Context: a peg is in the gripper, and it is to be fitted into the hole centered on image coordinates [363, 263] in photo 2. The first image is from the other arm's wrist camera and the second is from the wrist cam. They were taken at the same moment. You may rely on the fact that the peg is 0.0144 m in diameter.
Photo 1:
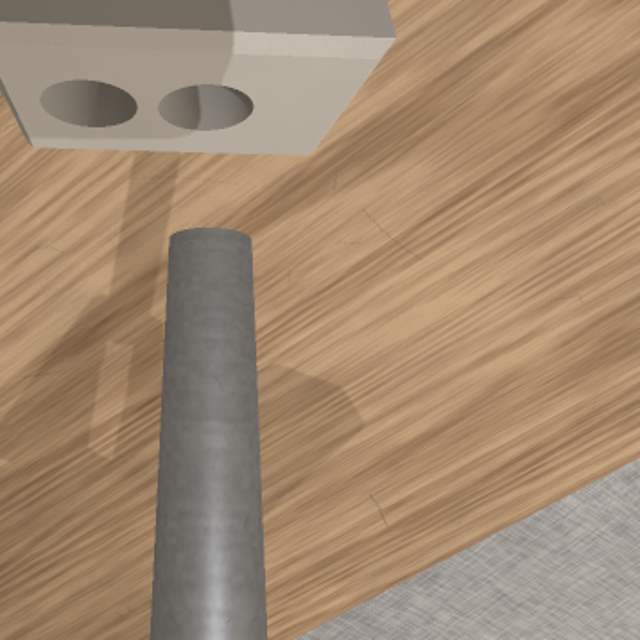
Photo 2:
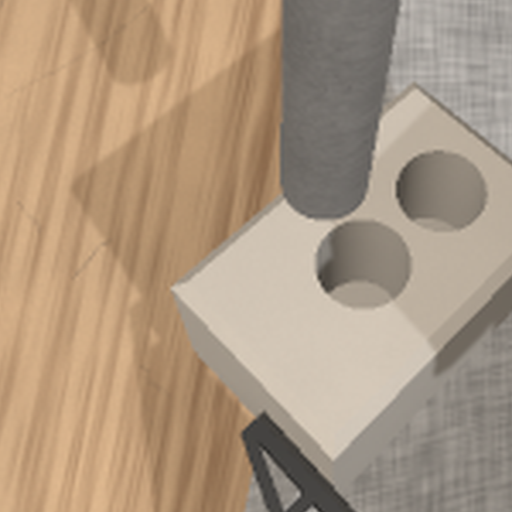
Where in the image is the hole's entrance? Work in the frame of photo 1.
(205, 109)

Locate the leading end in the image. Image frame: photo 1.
(210, 240)

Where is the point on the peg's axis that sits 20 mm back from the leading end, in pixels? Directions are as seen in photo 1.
(209, 369)

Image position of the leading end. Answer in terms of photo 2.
(324, 180)

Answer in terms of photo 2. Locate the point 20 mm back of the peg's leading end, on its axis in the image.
(330, 115)

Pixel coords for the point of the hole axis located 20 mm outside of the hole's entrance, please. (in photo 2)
(366, 213)

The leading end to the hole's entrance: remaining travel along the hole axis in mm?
21.5 mm

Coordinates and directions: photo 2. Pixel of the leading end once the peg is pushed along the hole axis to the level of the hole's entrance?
(325, 237)

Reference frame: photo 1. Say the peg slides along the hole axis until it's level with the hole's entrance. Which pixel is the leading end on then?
(207, 130)

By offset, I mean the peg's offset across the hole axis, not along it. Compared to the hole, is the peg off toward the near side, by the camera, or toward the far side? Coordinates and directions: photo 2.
Toward the far side, 4.9 mm.

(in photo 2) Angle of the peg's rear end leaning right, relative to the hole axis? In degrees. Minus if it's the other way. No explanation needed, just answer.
3

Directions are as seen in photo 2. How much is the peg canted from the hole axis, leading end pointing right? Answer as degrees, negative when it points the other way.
-3

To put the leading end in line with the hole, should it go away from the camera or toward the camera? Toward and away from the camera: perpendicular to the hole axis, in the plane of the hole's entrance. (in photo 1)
toward

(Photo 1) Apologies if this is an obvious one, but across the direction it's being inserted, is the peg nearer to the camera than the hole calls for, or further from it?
further
